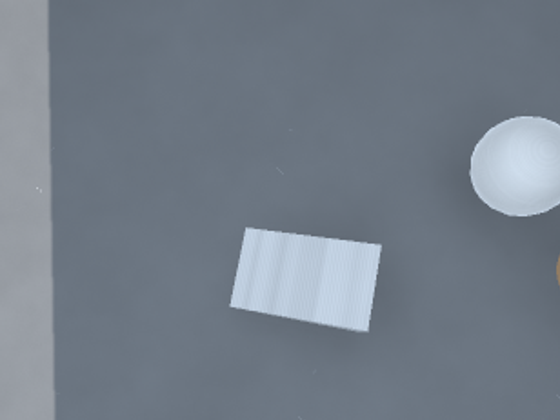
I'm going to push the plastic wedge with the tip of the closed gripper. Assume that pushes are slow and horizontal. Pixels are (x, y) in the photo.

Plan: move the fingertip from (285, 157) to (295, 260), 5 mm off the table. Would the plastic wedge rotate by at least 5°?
Yes.
